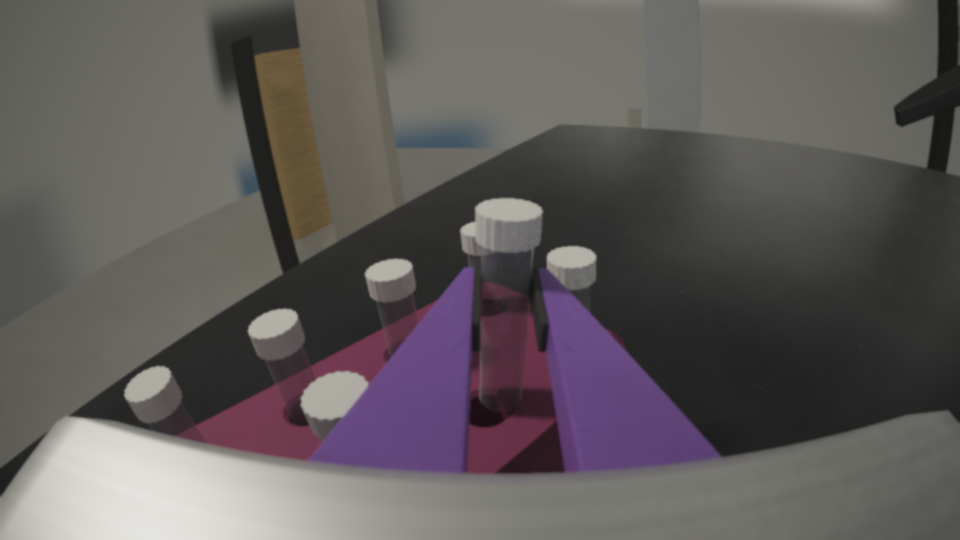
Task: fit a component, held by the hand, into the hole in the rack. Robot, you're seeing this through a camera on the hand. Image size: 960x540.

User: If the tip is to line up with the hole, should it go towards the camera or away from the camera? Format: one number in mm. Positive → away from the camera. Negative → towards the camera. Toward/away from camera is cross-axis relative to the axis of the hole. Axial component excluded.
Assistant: -2.1
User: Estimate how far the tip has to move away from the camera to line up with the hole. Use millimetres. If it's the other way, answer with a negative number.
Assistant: -2.1
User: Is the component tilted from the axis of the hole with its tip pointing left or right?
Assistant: Left
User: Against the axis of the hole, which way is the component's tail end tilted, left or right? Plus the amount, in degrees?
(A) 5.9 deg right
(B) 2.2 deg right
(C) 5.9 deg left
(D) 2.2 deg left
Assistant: A
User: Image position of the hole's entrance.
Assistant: (486, 407)
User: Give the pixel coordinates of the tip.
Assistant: (500, 398)
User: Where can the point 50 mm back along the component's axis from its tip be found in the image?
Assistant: (507, 245)
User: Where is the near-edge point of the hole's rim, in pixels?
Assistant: (487, 424)
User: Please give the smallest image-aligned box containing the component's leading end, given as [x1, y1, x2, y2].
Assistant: [481, 386, 518, 412]
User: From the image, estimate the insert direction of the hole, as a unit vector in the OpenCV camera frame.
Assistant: [0.10, 0.89, 0.44]
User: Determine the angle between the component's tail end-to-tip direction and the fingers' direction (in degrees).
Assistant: 90.0 deg
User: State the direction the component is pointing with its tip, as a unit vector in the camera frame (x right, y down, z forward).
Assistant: [-0.01, 0.89, 0.46]
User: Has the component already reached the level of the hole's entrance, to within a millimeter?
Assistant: Yes
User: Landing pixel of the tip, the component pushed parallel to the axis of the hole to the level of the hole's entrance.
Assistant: (500, 400)
